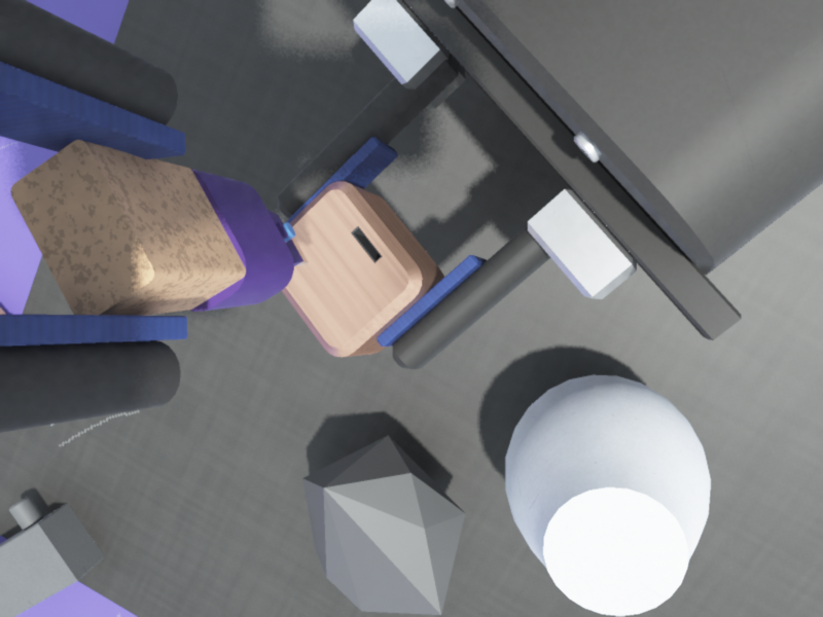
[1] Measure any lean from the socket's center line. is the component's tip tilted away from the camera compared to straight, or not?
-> yes
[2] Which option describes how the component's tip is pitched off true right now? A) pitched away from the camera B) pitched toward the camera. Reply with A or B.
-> A
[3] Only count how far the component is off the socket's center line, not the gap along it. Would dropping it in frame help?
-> No
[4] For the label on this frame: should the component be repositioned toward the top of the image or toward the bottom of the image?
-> Top
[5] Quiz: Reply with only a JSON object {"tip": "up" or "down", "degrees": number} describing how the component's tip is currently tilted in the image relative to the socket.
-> {"tip": "up", "degrees": 2}
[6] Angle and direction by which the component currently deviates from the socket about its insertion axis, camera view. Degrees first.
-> 11° clockwise
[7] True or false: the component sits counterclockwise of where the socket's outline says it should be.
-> False.
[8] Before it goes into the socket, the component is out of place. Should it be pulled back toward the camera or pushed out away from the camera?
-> Pulled back
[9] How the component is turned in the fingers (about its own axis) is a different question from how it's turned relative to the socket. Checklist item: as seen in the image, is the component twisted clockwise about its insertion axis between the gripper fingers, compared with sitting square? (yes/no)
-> No
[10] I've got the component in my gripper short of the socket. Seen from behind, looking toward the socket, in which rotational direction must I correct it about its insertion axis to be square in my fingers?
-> Clockwise
